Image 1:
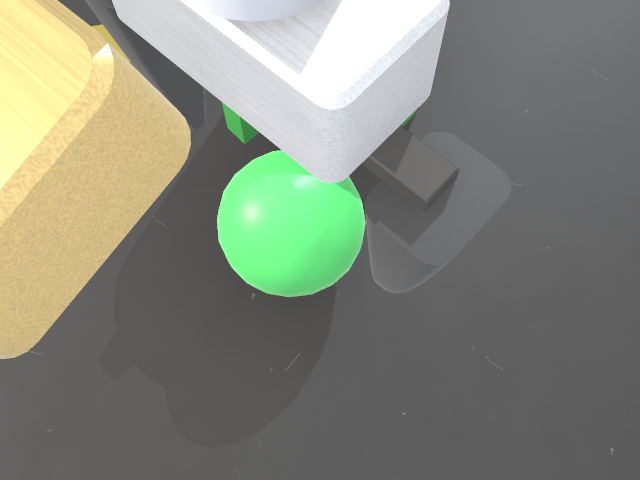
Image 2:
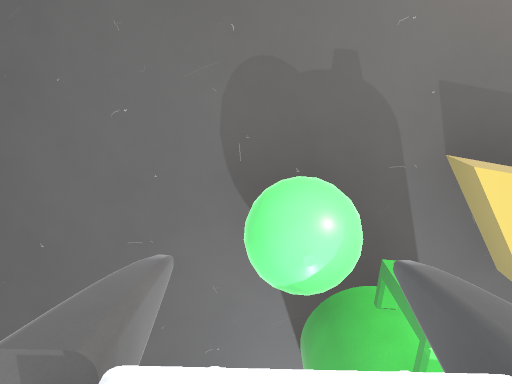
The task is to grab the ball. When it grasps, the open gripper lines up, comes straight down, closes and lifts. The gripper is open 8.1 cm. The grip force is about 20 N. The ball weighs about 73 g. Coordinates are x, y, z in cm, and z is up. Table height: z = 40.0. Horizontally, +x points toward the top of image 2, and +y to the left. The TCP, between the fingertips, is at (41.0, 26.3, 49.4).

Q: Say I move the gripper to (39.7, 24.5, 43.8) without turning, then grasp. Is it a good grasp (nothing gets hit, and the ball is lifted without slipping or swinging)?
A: Yes

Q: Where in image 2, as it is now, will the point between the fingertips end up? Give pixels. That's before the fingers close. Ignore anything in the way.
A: (313, 238)

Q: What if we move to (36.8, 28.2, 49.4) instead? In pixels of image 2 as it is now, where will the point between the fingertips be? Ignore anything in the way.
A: (234, 359)

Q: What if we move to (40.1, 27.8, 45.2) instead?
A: (247, 241)

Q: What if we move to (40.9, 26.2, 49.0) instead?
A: (284, 263)

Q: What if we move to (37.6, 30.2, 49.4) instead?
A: (183, 341)

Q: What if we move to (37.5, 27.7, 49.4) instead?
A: (245, 344)

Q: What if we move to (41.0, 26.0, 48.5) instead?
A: (291, 253)

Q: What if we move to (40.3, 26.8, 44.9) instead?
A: (268, 236)

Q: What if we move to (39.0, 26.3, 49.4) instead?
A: (282, 312)
